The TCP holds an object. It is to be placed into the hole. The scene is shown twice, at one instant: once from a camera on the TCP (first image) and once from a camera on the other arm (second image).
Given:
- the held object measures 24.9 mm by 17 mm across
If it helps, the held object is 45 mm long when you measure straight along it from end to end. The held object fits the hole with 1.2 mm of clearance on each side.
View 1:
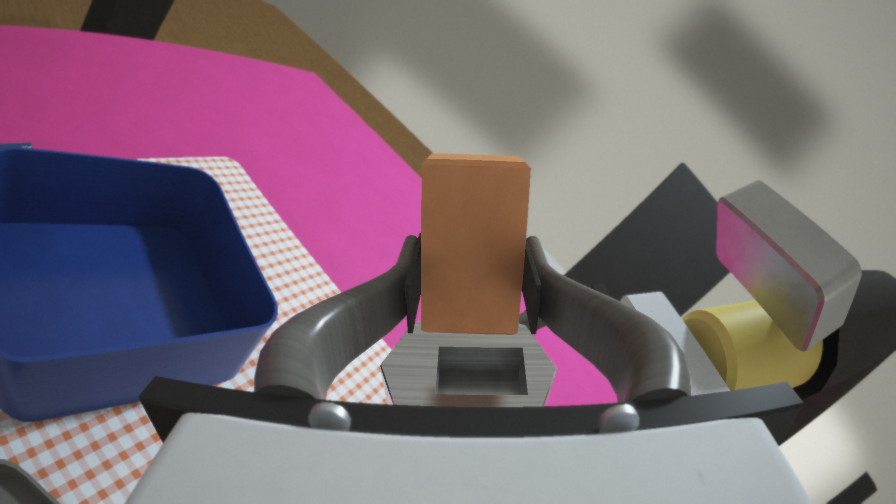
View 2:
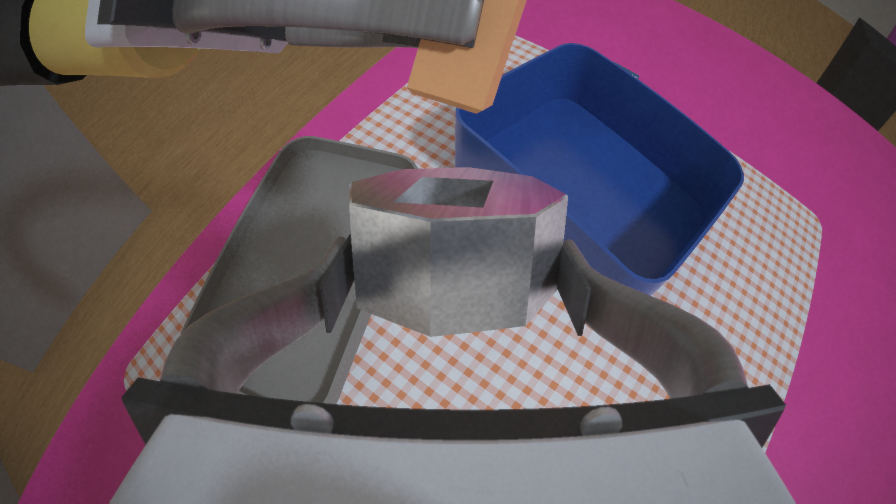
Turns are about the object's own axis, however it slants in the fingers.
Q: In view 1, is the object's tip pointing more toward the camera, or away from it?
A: away
